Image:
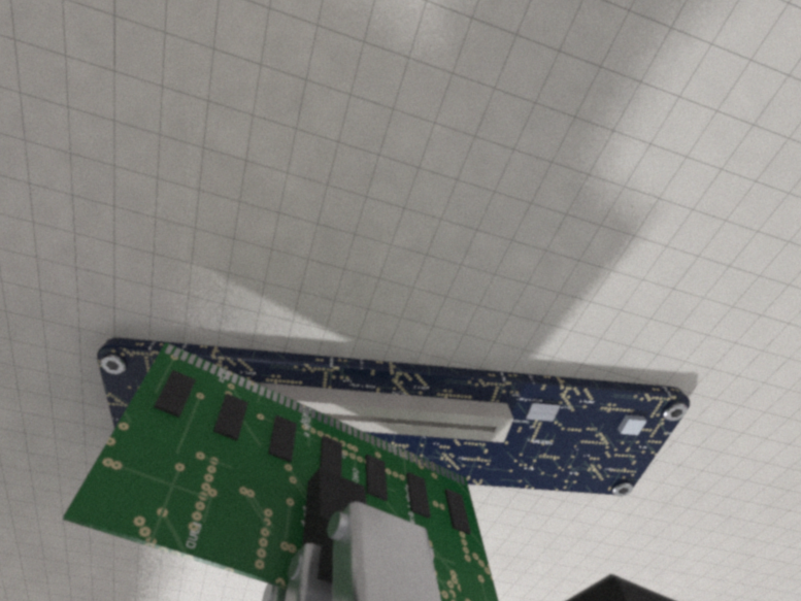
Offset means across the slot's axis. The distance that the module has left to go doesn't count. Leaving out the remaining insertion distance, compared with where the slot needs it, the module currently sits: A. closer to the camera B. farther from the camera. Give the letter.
A
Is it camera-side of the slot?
Yes.
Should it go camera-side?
No.
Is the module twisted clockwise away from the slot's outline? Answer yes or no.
Yes
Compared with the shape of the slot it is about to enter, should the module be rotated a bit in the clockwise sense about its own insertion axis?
No
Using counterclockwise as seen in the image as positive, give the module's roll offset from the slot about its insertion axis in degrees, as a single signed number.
-25.2
